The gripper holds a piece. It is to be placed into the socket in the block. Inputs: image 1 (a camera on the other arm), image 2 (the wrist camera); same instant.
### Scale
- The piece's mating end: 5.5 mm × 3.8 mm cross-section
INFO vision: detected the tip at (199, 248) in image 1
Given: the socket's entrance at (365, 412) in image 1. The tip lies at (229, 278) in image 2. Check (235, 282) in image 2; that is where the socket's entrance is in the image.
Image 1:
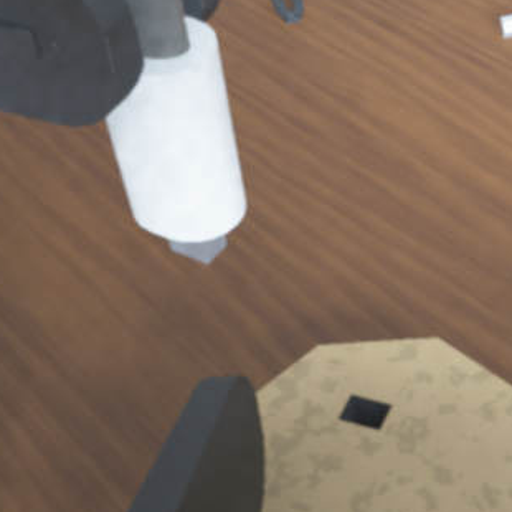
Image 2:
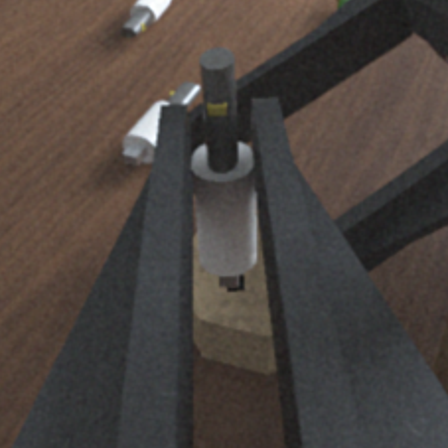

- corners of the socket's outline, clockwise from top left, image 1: (351, 393), (393, 404), (379, 430), (337, 419)
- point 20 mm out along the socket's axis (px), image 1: (346, 309)
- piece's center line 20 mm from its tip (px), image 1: (168, 115)
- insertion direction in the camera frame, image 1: [0.03, 0.70, 0.71]
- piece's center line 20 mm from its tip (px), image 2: (225, 201)
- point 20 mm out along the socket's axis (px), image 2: (233, 224)
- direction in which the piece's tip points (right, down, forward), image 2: [0.06, 0.91, 0.41]
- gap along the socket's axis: 23.2 mm
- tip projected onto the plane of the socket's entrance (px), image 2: (233, 346)
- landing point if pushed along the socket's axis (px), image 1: (238, 369)

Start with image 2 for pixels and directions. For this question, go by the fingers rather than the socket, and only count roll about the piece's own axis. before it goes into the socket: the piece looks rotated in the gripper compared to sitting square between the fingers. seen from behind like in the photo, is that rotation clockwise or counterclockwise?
clockwise

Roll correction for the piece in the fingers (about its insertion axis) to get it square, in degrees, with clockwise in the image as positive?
-6°

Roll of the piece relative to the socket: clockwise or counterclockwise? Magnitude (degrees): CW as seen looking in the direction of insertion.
6 degrees clockwise

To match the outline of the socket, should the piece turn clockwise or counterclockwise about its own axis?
counterclockwise

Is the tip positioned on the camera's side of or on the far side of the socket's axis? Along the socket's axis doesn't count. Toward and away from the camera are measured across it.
camera's side

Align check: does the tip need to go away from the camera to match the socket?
yes

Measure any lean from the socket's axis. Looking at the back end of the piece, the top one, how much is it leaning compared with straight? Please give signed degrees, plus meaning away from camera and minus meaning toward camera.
+4°

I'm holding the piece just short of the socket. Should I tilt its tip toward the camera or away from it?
Away from the camera.

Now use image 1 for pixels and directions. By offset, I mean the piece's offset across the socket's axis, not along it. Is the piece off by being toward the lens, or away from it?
Away from the lens, 13.4 mm.

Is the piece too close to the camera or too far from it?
Too far
